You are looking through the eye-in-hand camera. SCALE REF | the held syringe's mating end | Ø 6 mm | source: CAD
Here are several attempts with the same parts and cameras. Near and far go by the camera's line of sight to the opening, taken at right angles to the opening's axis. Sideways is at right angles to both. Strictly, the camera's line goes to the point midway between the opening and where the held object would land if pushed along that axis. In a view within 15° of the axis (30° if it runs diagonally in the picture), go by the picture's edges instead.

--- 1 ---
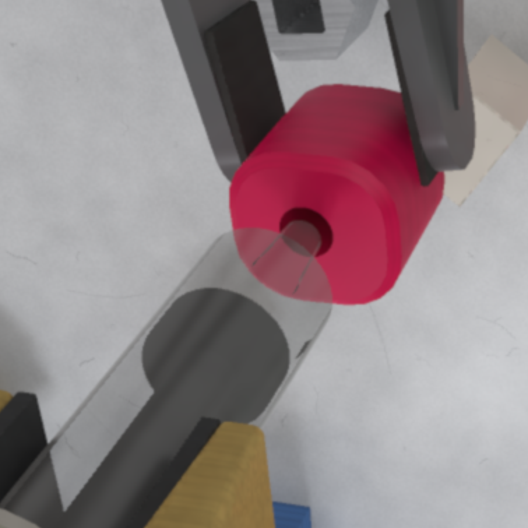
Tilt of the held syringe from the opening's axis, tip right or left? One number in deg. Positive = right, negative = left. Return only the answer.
0
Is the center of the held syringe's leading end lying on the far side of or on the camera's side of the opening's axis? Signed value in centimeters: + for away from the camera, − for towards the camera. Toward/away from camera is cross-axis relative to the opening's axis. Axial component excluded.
0.00

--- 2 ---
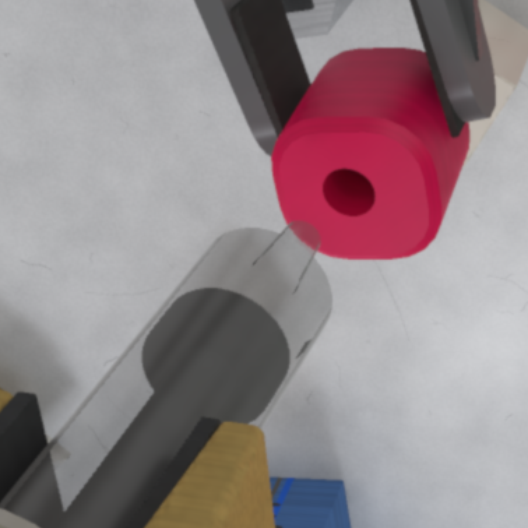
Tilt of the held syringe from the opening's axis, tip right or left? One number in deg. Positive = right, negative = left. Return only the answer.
4
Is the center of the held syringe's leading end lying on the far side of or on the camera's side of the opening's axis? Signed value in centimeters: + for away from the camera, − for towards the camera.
0.18

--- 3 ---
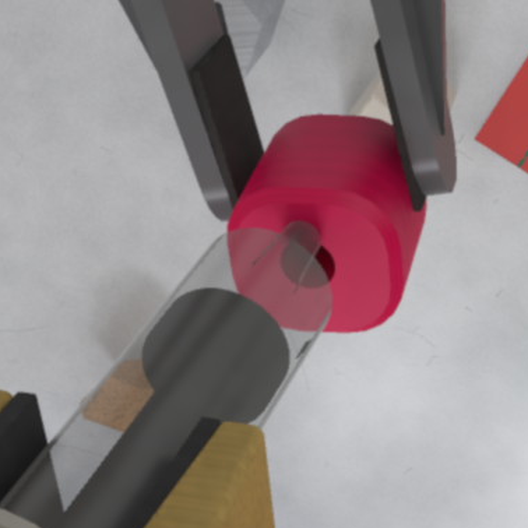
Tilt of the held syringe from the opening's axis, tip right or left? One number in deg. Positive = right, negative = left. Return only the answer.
6
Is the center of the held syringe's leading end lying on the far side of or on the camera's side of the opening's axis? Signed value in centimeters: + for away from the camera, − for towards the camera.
-0.37

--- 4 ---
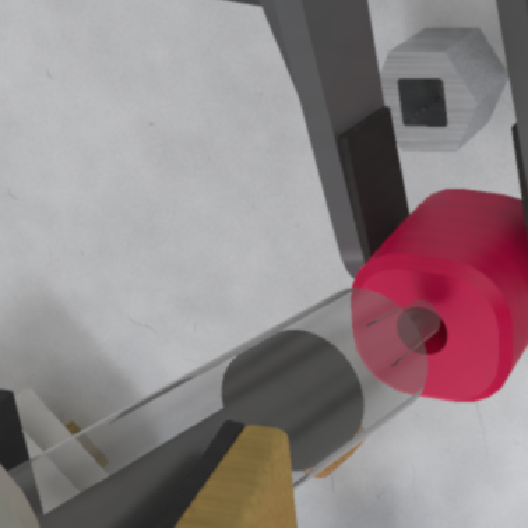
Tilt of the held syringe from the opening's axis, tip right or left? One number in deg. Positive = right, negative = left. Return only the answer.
12
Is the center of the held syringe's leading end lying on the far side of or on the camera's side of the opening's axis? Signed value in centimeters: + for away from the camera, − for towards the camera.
-0.39

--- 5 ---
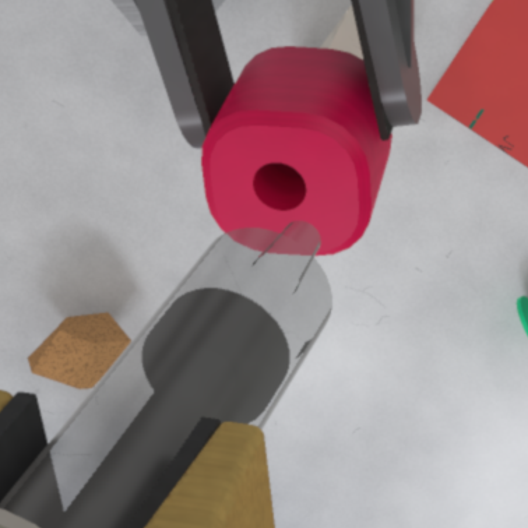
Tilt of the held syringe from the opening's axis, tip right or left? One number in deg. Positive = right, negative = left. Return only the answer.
8

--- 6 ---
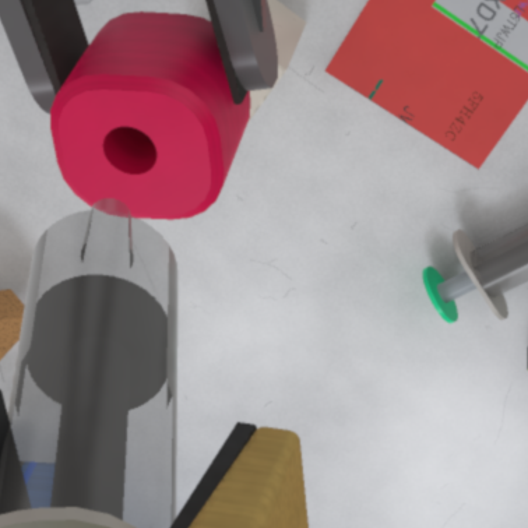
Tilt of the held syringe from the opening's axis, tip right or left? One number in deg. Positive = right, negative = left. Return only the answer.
-10
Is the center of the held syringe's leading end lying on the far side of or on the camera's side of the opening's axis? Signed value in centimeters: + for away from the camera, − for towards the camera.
-0.13

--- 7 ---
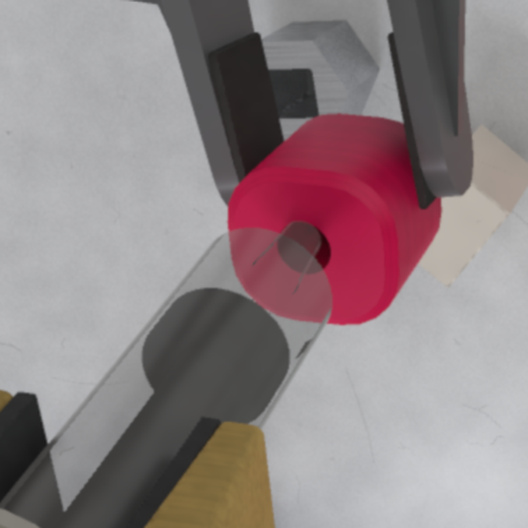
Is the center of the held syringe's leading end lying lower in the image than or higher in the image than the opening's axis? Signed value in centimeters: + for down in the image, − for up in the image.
-0.17

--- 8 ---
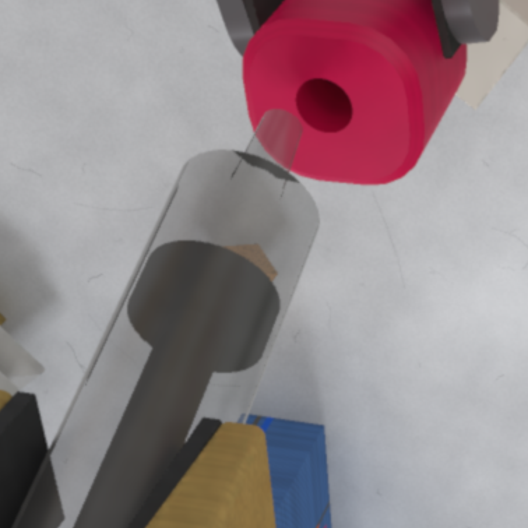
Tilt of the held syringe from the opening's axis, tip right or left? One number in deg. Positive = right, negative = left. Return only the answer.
-9
